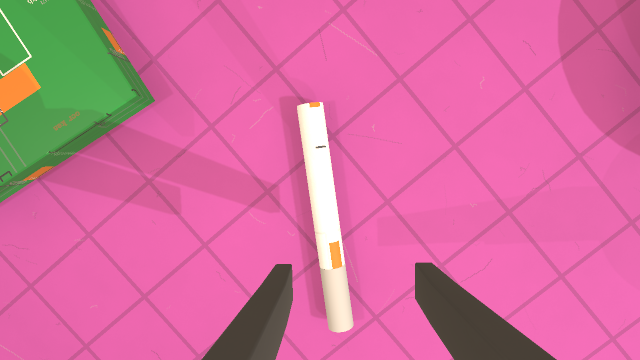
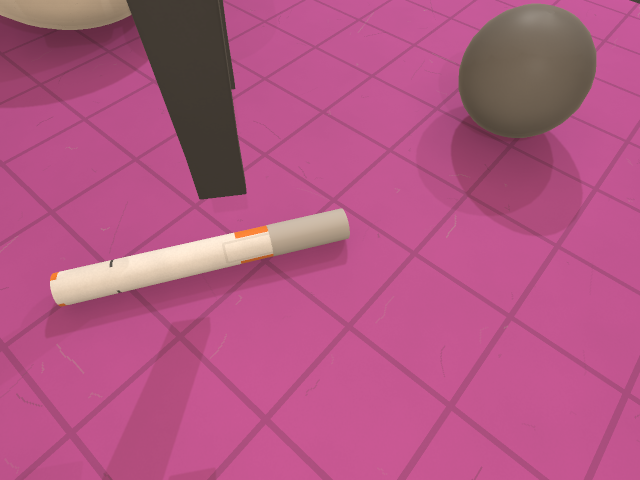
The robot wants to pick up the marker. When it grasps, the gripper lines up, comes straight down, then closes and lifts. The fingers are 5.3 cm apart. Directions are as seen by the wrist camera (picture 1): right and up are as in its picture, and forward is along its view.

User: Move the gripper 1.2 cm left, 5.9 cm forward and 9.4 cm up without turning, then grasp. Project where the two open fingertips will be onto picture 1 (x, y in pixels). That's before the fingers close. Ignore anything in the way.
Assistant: (280, 98) and (368, 95)

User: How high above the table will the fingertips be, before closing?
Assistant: 0.7 cm

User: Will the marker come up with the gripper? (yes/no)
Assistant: yes

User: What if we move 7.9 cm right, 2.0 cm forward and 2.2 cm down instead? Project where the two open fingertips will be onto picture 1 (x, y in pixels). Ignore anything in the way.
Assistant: (455, 316) and (564, 315)

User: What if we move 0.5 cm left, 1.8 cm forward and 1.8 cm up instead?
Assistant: (284, 235) and (393, 233)

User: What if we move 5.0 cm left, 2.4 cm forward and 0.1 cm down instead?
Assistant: (197, 269) and (302, 268)

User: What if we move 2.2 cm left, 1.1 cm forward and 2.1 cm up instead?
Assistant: (247, 229) and (360, 228)

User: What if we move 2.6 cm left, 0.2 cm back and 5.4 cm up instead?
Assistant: (231, 158) and (354, 155)

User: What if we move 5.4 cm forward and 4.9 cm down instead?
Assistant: (299, 338) and (389, 337)
